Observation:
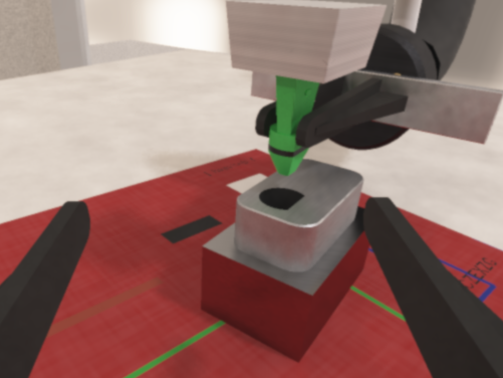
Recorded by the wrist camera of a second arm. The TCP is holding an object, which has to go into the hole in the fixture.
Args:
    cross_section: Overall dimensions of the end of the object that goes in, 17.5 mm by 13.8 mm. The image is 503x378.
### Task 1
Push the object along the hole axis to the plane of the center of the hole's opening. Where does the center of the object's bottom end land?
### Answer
(284, 190)

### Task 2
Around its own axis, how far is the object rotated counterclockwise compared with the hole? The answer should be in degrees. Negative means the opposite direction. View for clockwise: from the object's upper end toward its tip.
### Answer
0

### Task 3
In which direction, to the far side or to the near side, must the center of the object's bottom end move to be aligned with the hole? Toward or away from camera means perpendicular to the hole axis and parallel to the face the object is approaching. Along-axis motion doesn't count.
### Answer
Near side

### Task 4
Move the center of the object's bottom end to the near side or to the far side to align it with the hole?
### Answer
Near side

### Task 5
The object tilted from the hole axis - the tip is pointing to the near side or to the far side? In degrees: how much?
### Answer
0°

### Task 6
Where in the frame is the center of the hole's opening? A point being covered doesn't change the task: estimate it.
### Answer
(283, 198)

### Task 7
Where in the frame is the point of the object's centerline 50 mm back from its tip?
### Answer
(304, 40)

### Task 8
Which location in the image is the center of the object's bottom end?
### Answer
(286, 171)
